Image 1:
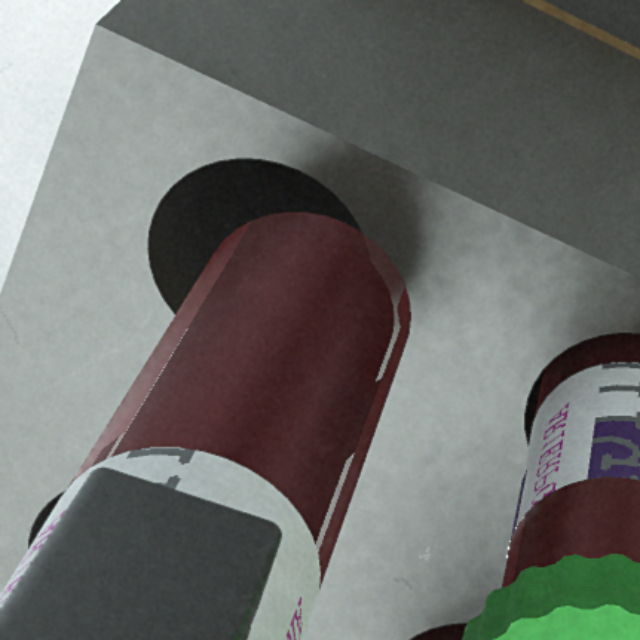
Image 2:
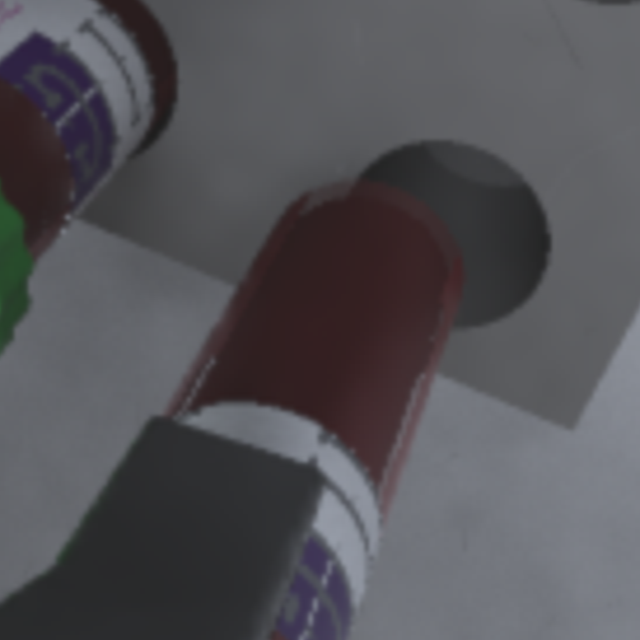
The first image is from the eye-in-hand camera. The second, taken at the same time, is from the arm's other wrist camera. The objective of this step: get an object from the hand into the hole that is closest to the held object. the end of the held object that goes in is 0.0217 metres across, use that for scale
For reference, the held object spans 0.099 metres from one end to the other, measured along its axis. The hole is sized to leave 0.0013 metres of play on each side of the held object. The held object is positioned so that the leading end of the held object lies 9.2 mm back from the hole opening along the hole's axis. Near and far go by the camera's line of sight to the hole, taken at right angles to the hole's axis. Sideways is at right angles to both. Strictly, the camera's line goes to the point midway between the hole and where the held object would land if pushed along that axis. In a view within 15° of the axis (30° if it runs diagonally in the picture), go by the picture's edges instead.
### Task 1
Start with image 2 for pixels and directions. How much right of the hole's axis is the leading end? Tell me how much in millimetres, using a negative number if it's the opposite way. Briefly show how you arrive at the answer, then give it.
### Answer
Leading end at (368, 266), hole at (446, 237)
Gap along the axis ≈ 9.2 mm
Pushed straight in, it lands at (383, 232)
Its miss has a component of 60.0 px left
Scale that way ≈ 8.81 px/mm
Offset = 60.0 / 8.81 = 6.8 mm
Answer: -6.8
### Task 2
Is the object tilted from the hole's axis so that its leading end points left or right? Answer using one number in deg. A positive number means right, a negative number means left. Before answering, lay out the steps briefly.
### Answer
Leading end at (368, 266)
30 mm back along its center line: (306, 401)
If it were straight, that would be at (306, 401)
The difference has a component of 0.0 px right
At about 10.74 px/mm, that's 0.0 / 10.74 = 0.0 mm
Its rear end leans asin(0.0 / 30) = 0° that way
Answer: 0
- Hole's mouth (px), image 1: (259, 262)
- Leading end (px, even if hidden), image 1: (309, 304)
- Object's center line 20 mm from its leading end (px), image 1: (266, 394)
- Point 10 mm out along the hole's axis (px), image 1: (237, 301)
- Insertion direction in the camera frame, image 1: [-0.02, -0.49, 0.87]
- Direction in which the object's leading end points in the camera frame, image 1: [-0.02, -0.49, 0.87]
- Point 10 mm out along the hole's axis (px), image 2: (432, 275)
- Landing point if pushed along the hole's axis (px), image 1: (326, 267)
